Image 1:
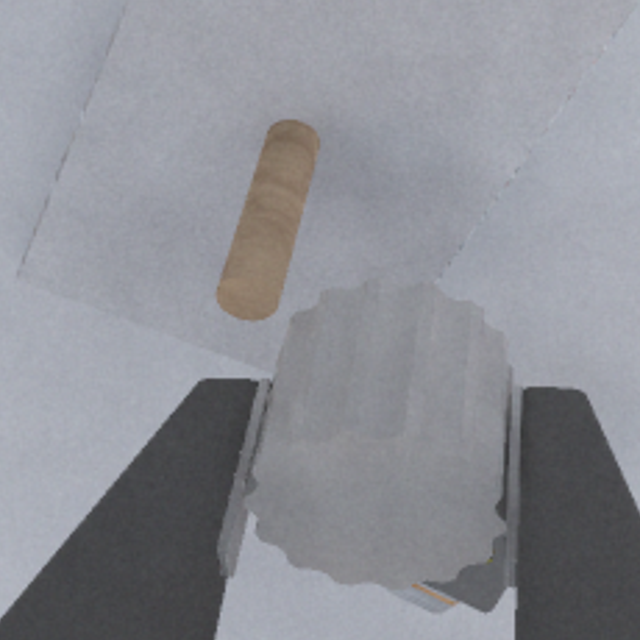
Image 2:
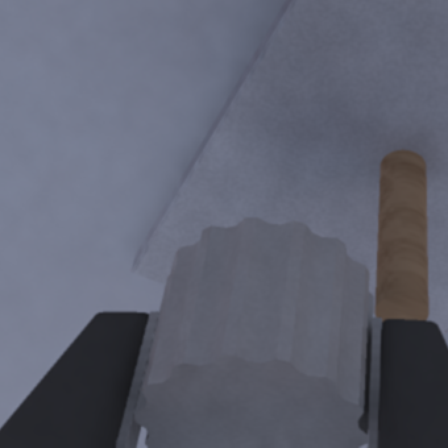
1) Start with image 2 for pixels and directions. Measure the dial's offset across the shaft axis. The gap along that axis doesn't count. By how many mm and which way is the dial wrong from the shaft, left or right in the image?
19.9 mm left
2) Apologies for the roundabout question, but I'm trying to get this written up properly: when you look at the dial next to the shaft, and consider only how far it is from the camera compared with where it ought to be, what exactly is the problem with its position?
It's too close to the camera
